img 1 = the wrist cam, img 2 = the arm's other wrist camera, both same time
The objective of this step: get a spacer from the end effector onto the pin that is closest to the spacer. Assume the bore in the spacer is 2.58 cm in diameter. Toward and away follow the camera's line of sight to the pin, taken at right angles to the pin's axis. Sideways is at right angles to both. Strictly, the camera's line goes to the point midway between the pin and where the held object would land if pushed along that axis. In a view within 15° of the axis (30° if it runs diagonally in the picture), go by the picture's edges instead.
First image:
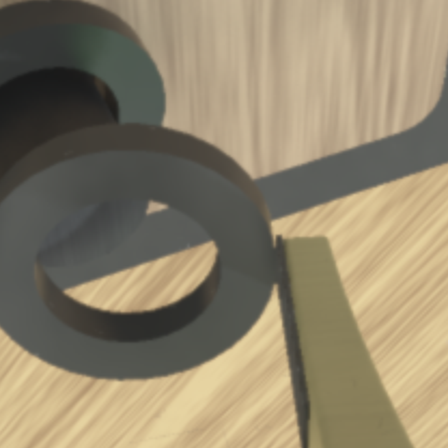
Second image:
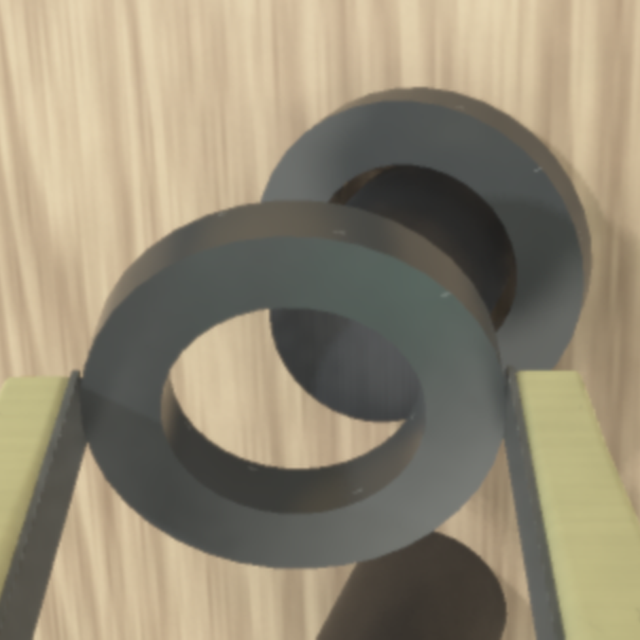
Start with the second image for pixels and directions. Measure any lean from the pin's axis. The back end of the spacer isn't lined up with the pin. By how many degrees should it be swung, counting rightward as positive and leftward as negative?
-22°
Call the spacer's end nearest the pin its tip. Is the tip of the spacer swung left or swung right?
It's swung left.
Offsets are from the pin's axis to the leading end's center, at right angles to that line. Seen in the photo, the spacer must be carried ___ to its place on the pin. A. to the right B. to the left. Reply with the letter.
A
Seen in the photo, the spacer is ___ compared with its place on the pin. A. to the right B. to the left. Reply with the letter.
B
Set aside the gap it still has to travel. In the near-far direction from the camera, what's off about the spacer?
It's too far from the camera.
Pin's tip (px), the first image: (80, 214)
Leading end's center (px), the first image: (127, 244)
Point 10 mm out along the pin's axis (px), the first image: (102, 262)
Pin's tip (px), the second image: (363, 330)
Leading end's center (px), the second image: (296, 372)
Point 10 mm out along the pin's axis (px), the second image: (331, 373)
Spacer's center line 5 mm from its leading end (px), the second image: (294, 405)
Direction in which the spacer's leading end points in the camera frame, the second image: [0.00, -0.46, 0.89]
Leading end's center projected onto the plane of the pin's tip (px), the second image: (327, 334)
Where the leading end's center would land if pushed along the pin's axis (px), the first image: (106, 201)
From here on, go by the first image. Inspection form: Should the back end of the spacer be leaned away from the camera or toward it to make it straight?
The back end should be leaned 15° away from the camera.
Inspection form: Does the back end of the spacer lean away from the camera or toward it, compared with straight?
The back end leans 15° toward the camera.
